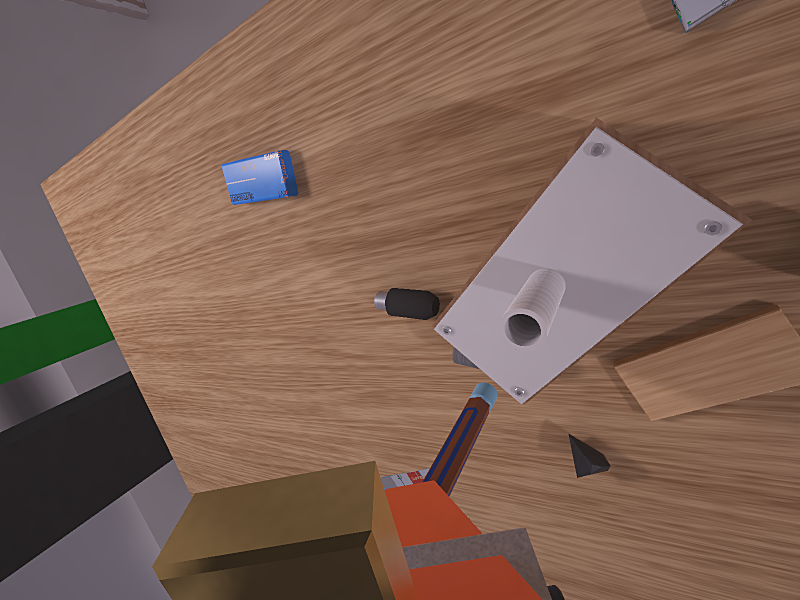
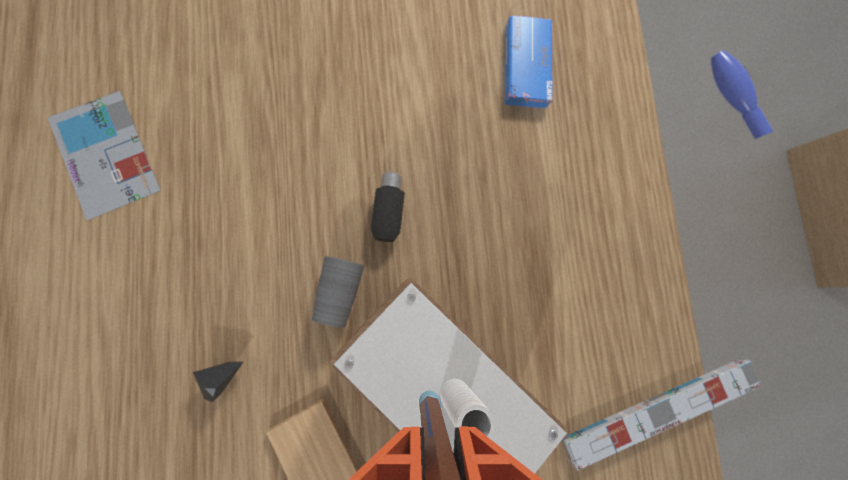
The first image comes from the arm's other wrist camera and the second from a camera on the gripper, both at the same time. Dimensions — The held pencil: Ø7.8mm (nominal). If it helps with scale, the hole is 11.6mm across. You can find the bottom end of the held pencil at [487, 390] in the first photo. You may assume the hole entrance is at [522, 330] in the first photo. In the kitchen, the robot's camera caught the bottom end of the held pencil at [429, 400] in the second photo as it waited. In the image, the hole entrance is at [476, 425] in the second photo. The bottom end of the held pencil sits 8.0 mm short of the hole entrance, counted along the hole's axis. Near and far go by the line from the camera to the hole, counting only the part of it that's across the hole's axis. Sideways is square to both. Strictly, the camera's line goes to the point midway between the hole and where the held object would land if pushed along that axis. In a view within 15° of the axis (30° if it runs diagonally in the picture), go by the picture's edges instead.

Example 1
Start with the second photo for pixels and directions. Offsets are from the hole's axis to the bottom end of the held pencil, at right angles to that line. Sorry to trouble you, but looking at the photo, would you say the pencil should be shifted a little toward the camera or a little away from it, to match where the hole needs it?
away

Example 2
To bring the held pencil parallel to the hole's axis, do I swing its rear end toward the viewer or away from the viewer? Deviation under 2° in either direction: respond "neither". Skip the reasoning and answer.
away

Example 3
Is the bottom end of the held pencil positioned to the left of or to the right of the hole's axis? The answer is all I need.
left

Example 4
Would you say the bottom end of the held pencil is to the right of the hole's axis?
no

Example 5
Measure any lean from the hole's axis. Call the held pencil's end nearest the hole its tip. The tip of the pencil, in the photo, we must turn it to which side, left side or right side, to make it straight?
left

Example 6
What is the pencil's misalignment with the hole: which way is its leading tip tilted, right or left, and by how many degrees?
Right, 3 degrees
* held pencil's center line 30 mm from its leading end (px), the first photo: [454, 453]
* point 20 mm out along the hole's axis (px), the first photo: [507, 358]
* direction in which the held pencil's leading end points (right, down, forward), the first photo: [0.50, -0.41, 0.76]
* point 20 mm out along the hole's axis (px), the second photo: [490, 445]
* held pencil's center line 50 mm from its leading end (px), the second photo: [438, 453]
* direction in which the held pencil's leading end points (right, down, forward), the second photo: [0.00, 0.17, 0.99]
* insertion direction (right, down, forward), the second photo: [-0.07, 0.15, 0.99]
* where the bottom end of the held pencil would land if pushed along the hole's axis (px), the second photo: [426, 395]
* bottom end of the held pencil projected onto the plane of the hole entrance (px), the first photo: [493, 378]
